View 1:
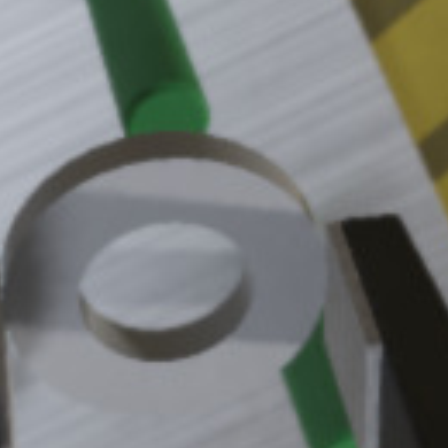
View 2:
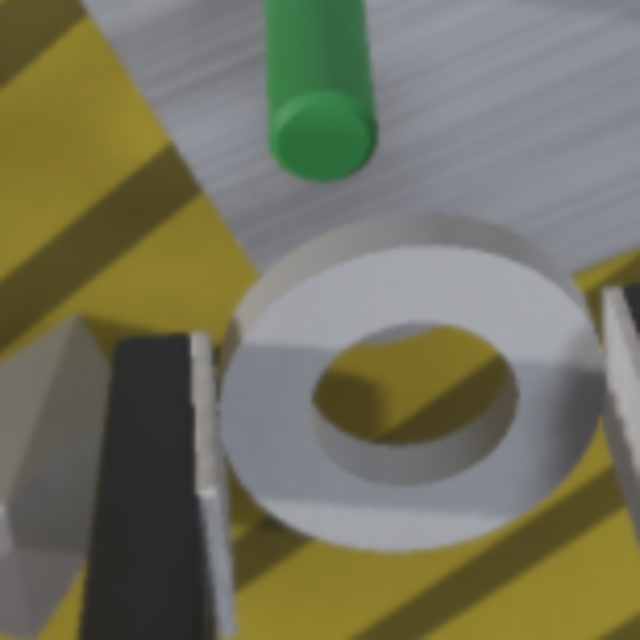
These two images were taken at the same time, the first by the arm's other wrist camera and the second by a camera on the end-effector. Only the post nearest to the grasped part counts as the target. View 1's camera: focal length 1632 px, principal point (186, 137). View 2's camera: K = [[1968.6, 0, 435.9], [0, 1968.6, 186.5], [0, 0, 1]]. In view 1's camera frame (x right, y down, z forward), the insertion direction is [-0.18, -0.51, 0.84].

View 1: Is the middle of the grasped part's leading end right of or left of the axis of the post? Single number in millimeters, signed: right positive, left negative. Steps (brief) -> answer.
Leading end at (160, 262), post at (167, 124)
Gap along the axis ≈ 25.4 mm
Pushed straight on, it lands at (117, 112)
Its miss has a component of 44.2 px left
Scale that way ≈ 10.31 px/mm
Offset = 44.2 / 10.31 = 4.3 mm
Answer: -4.3
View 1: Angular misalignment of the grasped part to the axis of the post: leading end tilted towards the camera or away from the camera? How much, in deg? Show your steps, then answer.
If it were straight, the grasped part would be seen about 36° from end-on
It's seen about 38° from end-on
Its rear end leans 38 - 36 = 2° away from the camera, so its leading end points towards the camera
Answer: Towards, 2°
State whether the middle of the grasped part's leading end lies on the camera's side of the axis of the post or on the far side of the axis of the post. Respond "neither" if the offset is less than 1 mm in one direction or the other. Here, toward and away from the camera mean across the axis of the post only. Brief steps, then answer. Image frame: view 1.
View 1: leading end at (160, 262), post at (167, 124)
View 2: leading end at (407, 367), post at (323, 142)
Let g be the gap along the axis, d the offset away from view 1's camera, and s the offset to the right in view 1
s ≈ -4.3 mm
In view 1 it looks 10.7 mm out along the axis: 0.53 g + 0.85 d + 0.02 s = 10.7
In view 2 it looks 16.0 mm out along the axis: 0.57 g - 0.81 d + 0.18 s = 16.0
Solving: g = 25.2 mm, d = -3.0 mm
Answer: Camera's side
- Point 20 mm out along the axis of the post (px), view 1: (206, 239)
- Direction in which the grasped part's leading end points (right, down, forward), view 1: [-0.13, -0.55, 0.83]
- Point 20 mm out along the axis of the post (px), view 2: (333, 301)
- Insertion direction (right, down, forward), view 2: [-0.08, -0.58, 0.81]
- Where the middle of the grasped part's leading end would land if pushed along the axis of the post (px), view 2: (385, 159)
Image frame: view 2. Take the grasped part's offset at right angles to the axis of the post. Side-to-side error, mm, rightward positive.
4.8 mm
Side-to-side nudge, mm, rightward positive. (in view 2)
-4.8 mm
